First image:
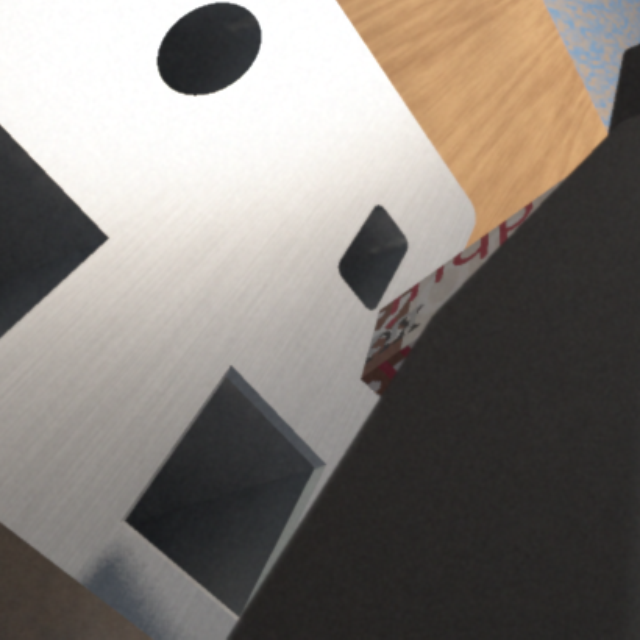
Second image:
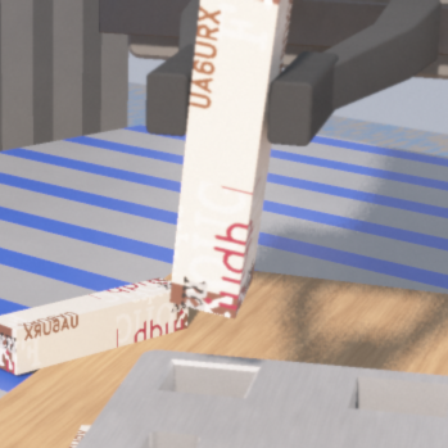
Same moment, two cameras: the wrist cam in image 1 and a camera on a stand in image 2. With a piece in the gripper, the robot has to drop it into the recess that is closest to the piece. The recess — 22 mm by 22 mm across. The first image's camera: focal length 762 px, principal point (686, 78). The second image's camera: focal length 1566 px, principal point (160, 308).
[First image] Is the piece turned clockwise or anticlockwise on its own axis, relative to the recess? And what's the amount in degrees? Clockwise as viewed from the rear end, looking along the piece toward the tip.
Clockwise, 4.0 degrees
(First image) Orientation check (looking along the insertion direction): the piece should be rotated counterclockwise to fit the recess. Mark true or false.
True
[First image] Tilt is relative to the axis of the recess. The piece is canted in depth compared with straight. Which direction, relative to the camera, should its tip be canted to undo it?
Away from the camera
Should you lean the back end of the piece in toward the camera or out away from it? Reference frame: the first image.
toward
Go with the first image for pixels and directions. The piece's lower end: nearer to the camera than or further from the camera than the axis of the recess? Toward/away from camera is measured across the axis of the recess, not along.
Further
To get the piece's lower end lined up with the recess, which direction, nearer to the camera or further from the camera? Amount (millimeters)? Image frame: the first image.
Nearer, 5.3 mm
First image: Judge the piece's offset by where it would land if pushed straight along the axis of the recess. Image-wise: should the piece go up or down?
Down
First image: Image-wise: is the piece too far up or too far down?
Too far up
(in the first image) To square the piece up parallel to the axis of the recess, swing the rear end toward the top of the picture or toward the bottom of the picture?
Down
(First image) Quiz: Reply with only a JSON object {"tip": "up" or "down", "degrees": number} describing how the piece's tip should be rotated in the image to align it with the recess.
{"tip": "up", "degrees": 18.6}
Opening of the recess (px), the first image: (238, 489)
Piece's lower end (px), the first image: (408, 381)
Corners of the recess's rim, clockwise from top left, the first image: (231, 374), (320, 466), (245, 616), (130, 519)
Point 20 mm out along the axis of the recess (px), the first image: (356, 454)
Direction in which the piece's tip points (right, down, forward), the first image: [-0.81, 0.58, -0.05]
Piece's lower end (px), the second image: (211, 291)
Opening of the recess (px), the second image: (207, 378)
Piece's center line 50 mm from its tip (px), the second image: (232, 117)
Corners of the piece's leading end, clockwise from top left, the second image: (188, 265), (252, 281), (234, 319), (169, 302)
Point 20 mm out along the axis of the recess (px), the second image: (209, 303)
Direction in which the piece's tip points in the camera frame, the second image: [-0.08, 0.79, 0.61]
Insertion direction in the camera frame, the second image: [-0.02, 0.95, 0.30]
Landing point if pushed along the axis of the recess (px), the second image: (208, 390)
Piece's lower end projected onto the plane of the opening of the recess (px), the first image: (262, 427)
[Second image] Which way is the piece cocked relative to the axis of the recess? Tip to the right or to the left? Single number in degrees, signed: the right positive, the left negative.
-4.1
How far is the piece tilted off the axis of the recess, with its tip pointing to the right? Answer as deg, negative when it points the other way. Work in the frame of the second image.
-4.1
